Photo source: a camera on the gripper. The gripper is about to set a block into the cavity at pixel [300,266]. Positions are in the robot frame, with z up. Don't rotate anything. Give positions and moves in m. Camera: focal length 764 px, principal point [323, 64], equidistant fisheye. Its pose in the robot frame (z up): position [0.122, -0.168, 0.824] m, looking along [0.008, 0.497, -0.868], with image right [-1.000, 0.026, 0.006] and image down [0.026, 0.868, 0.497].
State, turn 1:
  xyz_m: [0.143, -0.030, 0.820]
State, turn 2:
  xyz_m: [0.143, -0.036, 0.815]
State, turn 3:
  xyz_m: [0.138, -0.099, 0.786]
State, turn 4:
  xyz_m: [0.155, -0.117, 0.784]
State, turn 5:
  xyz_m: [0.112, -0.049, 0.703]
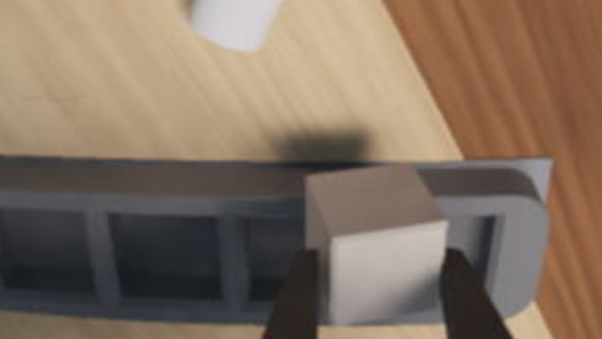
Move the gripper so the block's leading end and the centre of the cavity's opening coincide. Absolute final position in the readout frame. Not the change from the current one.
[0.126, -0.024, 0.696]
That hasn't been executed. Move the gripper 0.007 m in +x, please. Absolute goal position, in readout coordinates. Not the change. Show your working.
Now at [0.112, -0.049, 0.703]
Move by [0.007, 0.000, 0.000]
x: 0.112 + 0.007 = 0.119
y: -0.049 + 0.000 = -0.049
z: 0.703 + 0.000 = 0.703
Answer: [0.119, -0.049, 0.703]
